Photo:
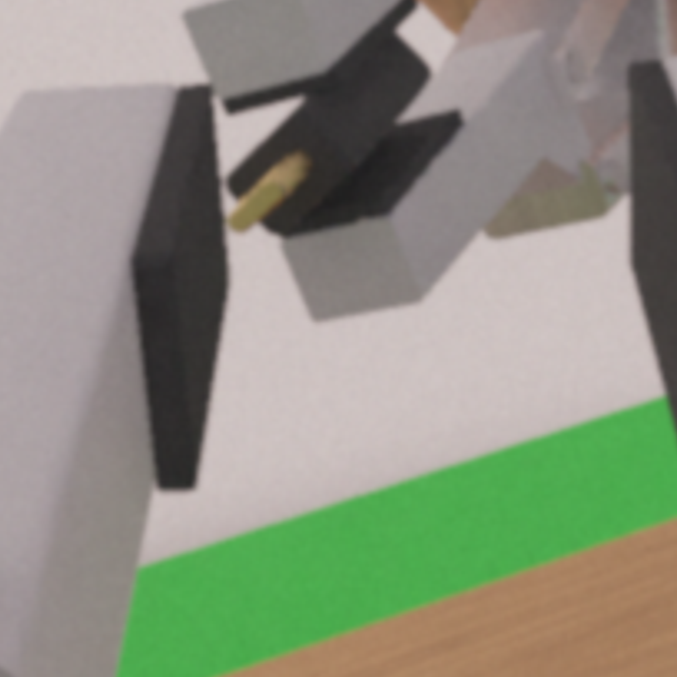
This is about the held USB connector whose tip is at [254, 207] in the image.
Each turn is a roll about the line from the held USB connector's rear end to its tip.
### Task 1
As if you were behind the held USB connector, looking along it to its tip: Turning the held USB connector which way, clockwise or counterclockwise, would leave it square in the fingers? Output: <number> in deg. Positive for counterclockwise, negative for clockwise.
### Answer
+25
